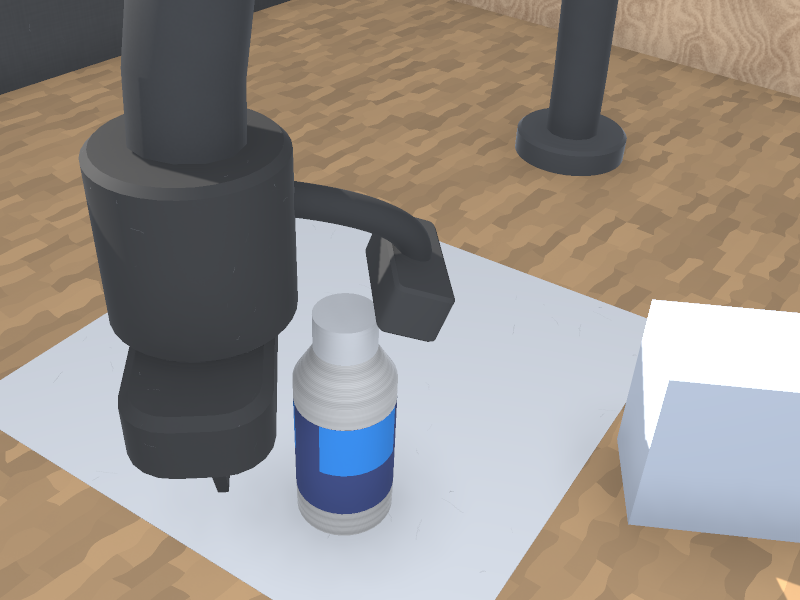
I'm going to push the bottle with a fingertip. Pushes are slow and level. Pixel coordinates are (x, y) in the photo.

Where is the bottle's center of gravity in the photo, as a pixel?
[345, 425]
